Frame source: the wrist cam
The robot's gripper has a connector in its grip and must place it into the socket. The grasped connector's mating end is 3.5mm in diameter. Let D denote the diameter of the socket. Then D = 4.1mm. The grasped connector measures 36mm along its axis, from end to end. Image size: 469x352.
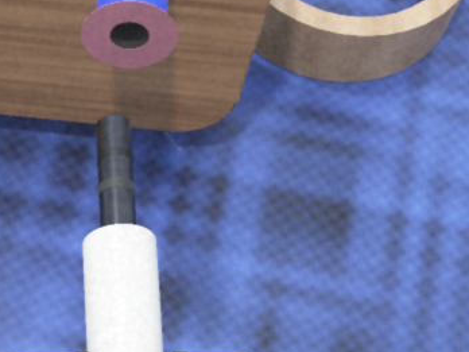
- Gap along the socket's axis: 10.9 mm
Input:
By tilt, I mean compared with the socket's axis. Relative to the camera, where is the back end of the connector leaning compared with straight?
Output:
Away from the camera
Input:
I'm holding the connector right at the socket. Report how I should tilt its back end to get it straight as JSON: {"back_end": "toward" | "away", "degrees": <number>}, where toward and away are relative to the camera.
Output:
{"back_end": "toward", "degrees": 2}
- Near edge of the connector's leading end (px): (113, 113)
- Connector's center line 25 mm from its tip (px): (124, 346)
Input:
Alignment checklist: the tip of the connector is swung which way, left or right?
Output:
left
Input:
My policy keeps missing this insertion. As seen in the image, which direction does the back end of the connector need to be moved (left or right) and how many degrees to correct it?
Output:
Left, 7 degrees
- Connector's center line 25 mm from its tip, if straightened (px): (93, 340)
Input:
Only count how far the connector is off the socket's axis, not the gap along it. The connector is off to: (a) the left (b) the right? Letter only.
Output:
a
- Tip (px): (112, 120)
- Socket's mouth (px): (129, 35)
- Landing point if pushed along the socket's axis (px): (120, 34)
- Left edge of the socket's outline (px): (109, 34)
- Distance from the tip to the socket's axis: 0.9 mm
